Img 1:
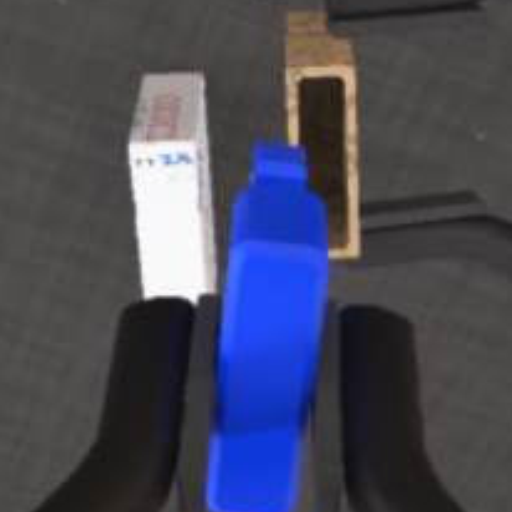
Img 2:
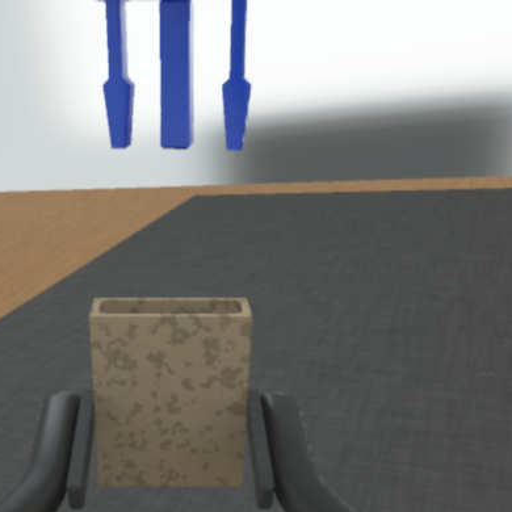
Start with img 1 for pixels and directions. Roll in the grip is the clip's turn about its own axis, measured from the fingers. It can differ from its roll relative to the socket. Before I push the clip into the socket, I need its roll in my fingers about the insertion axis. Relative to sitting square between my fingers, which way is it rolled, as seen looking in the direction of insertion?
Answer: Clockwise

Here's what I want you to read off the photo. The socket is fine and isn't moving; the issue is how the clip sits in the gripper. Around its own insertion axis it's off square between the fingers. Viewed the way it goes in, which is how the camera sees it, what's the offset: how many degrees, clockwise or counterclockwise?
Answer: 4 degrees clockwise

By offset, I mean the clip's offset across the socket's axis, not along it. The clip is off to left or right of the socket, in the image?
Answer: Left

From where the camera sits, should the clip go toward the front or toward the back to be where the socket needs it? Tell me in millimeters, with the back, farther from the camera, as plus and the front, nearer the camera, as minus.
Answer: +0.9 mm

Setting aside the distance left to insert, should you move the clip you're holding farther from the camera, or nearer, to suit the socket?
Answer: Farther

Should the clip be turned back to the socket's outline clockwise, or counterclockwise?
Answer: counterclockwise

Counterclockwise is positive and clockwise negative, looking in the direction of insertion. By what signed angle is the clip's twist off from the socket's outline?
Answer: -9°

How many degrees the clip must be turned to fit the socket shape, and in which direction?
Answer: 9° counterclockwise
